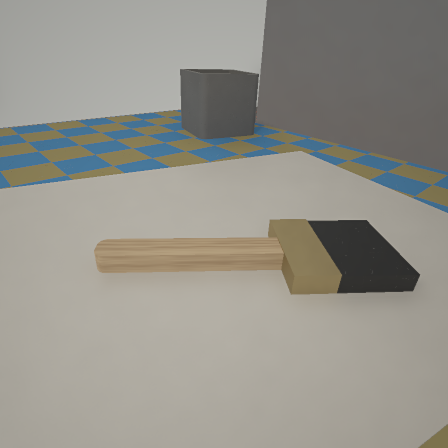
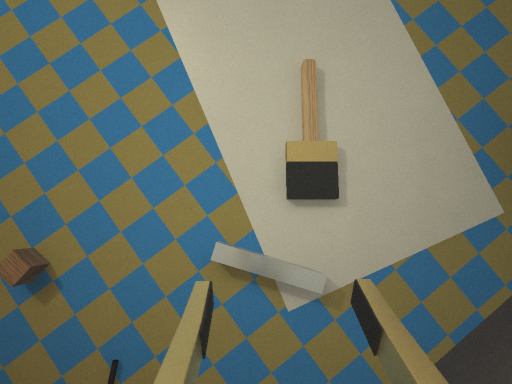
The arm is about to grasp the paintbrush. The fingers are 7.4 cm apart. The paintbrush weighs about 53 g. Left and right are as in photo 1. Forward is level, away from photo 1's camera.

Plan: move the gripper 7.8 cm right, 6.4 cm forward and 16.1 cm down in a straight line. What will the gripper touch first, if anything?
Nothing
